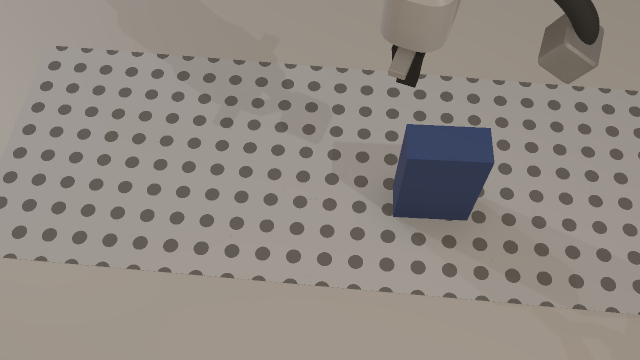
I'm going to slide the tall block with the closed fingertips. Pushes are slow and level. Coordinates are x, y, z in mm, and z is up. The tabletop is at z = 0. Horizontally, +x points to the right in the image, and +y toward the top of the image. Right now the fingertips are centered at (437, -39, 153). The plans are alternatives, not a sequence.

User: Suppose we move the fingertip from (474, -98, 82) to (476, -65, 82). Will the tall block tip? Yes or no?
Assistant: Yes

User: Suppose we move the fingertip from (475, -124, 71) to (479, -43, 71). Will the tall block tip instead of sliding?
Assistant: Yes

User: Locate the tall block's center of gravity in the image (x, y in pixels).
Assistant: (438, 175)

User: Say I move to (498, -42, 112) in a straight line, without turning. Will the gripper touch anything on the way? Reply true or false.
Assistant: false

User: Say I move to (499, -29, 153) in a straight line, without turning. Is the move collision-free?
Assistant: Yes

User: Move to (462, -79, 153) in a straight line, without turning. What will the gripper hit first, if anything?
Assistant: Nothing
